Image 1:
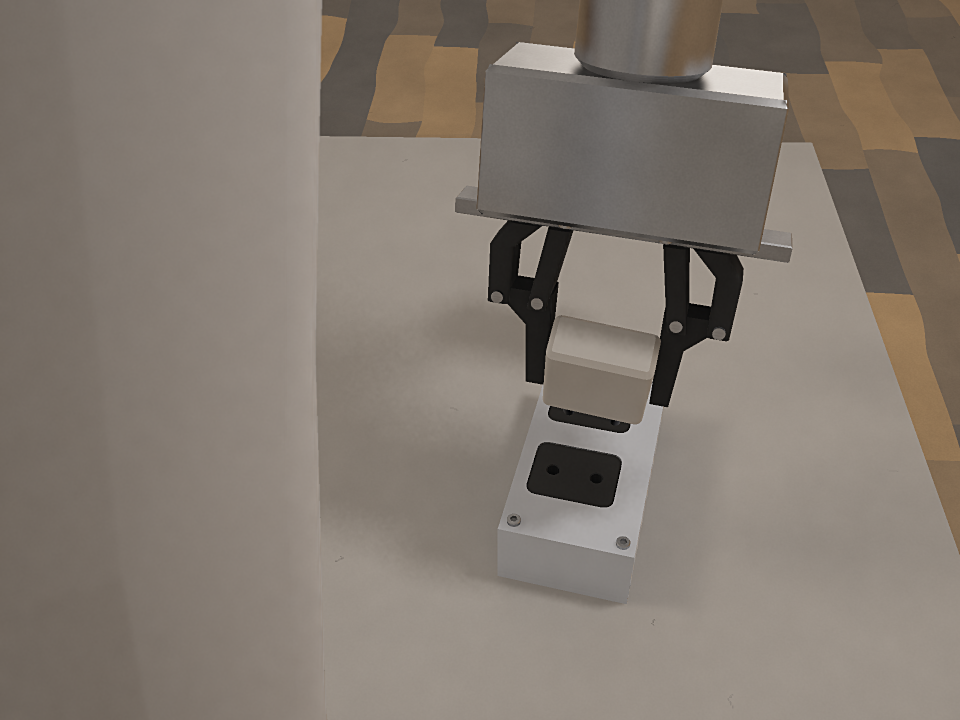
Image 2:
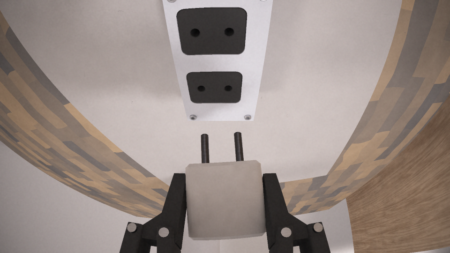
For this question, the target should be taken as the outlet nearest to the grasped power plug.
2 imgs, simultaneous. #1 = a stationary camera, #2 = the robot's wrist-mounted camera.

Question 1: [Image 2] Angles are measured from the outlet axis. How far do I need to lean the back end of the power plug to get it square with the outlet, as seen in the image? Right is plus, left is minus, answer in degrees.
-4°

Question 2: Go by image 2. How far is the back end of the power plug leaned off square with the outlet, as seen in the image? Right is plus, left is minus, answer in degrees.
4°

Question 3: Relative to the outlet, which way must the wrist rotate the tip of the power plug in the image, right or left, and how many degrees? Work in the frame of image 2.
Right, 4 degrees

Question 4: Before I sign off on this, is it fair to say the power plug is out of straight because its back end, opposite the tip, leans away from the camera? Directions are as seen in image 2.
Yes

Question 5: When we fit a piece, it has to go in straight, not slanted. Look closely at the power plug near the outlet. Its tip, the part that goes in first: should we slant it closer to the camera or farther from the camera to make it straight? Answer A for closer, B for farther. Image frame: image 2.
B

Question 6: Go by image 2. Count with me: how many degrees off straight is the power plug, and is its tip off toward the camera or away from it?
16 degrees, toward the camera.

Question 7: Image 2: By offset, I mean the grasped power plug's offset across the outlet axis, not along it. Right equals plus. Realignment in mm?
-4.9 mm
